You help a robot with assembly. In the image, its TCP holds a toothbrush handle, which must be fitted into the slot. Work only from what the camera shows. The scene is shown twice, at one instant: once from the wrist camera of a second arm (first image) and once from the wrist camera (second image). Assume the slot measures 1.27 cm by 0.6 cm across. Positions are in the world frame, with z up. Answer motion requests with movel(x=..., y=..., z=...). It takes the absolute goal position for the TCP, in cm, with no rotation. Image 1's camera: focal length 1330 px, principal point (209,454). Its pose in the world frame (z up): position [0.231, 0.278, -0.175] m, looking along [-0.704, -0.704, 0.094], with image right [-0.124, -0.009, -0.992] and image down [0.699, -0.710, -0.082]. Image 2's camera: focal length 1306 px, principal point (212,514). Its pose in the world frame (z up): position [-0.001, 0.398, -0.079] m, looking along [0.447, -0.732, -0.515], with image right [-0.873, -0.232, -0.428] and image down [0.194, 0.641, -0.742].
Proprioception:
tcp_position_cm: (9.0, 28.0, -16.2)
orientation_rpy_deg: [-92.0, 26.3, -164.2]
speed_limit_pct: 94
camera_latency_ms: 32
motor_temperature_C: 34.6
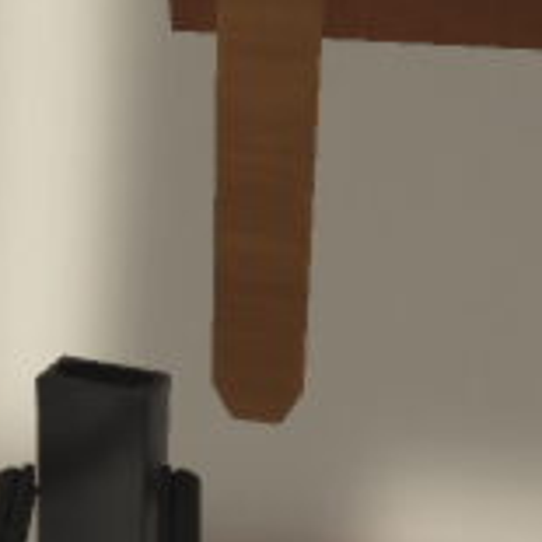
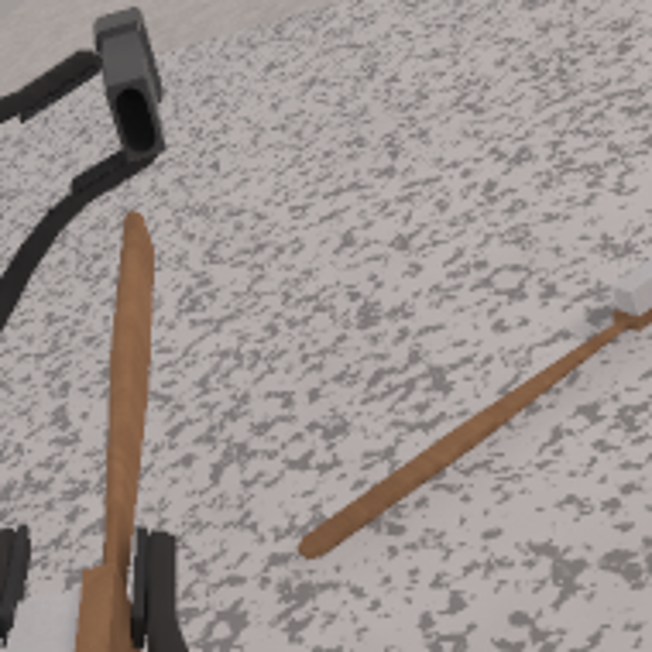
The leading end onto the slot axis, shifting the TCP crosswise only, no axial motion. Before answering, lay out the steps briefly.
Now at (9.0, 28.0, -16.2)
Move by (-0.9, -0.3, 2.0)
x: 9.0 - 0.9 = 8.1
y: 28.0 - 0.3 = 27.7
z: -16.2 + 2.0 = -14.2
=> movel(x=8.1, y=27.7, z=-14.2)
